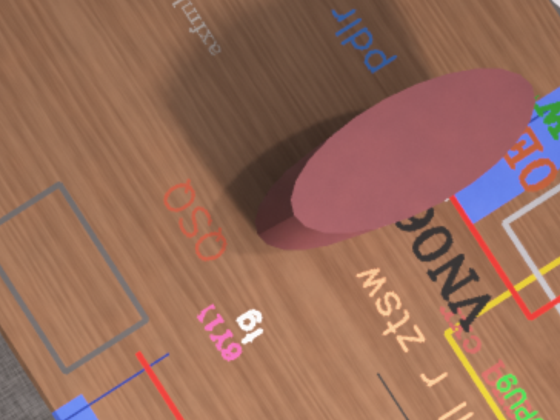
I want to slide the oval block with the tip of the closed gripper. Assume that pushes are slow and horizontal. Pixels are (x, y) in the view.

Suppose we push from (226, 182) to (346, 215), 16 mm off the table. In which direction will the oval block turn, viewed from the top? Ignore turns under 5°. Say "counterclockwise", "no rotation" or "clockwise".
counterclockwise
